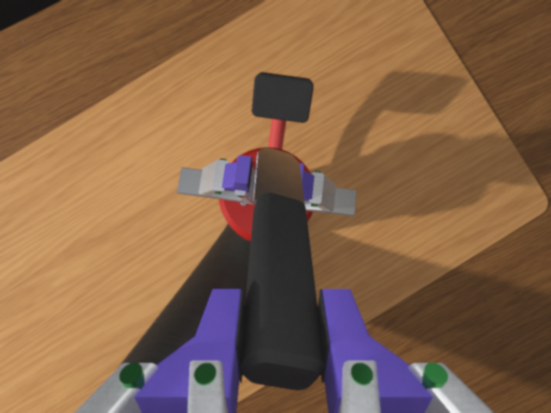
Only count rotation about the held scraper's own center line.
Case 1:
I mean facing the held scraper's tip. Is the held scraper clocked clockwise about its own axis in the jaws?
no
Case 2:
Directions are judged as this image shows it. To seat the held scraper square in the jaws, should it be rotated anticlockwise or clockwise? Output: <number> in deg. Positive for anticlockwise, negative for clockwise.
19
